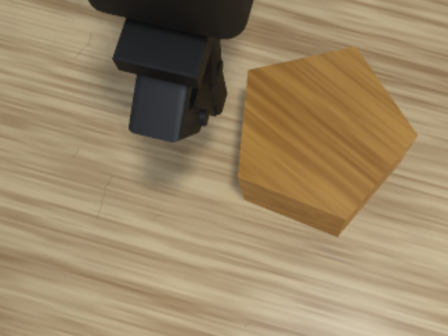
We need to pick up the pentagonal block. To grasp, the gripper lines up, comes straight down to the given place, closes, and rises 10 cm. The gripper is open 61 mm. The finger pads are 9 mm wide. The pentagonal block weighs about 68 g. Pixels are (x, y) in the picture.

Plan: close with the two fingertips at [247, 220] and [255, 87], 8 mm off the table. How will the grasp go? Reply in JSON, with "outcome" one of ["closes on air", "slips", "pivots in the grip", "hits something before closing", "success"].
{"outcome": "success"}
